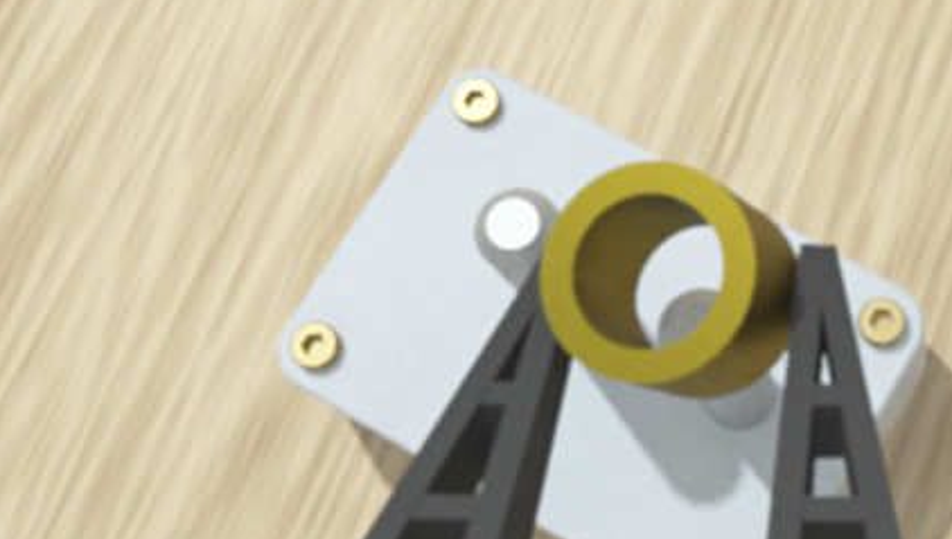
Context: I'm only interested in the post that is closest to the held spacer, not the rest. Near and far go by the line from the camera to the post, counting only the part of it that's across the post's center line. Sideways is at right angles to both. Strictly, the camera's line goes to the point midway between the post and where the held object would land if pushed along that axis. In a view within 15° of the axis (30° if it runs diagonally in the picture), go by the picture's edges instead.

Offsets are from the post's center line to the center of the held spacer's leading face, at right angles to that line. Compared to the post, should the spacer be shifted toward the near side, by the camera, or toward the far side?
Toward the near side, 1.2 mm.
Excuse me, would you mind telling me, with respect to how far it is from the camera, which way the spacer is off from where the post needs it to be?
Too far from the camera
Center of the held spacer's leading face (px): [705, 297]
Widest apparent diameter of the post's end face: 52 px
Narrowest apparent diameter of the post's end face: 50 px
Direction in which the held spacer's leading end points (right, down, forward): [0.21, 0.15, 0.97]
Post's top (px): [698, 326]
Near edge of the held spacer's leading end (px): [755, 383]
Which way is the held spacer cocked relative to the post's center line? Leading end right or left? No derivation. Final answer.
Right
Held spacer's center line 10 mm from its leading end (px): [671, 281]
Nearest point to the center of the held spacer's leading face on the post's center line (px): [692, 317]
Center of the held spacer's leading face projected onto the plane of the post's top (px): [710, 307]
